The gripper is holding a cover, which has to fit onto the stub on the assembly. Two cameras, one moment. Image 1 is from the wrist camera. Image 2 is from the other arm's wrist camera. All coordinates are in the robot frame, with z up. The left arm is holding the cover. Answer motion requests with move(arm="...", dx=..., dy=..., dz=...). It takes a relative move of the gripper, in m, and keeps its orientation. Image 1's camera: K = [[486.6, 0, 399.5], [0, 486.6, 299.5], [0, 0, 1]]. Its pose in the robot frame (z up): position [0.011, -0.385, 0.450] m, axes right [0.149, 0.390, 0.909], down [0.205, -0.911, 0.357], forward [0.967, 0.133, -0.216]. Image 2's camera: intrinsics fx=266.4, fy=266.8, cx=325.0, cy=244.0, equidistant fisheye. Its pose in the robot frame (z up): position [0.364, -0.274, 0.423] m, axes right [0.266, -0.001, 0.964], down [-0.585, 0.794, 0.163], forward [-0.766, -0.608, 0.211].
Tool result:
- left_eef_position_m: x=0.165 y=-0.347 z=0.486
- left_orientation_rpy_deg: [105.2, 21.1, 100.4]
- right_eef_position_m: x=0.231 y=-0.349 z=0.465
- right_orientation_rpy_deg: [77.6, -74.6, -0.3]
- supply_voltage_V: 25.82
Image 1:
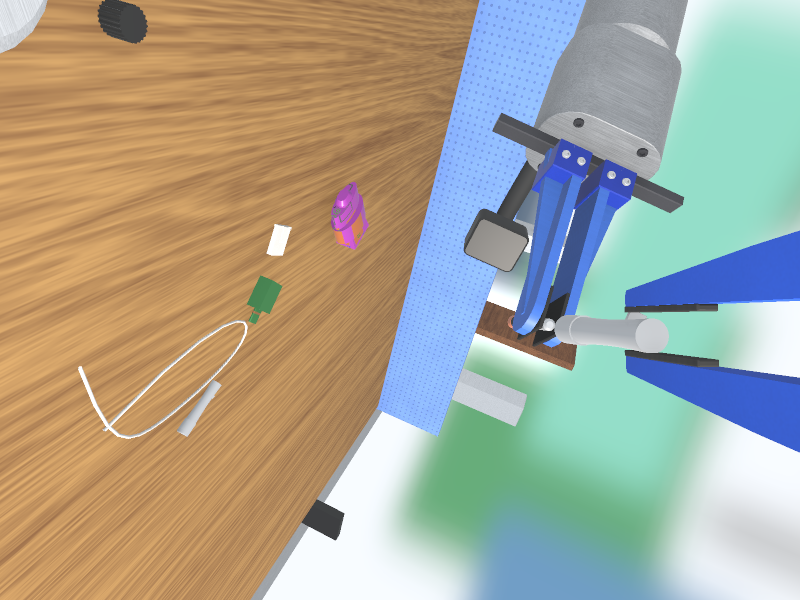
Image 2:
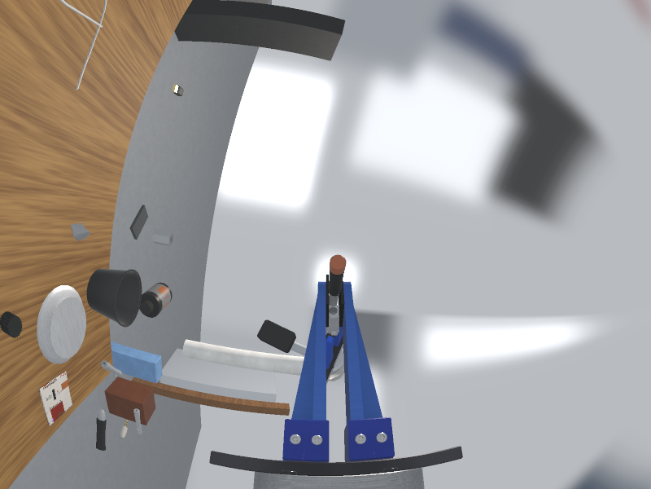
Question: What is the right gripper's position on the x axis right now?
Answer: 0.231

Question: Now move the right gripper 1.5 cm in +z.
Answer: move(arm="right", dx=0.000, dy=0.000, dz=0.015)

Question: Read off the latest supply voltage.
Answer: 25.82 V
